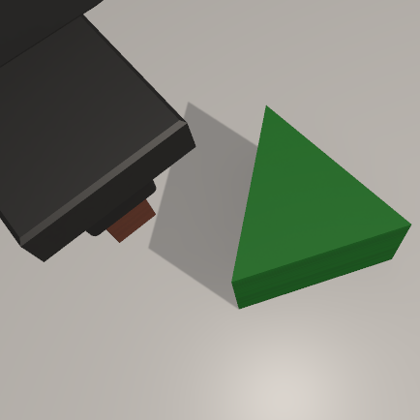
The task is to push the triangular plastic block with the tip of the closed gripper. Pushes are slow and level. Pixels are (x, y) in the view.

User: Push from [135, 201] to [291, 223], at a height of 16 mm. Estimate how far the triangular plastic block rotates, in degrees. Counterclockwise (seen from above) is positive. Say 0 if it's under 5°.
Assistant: 0
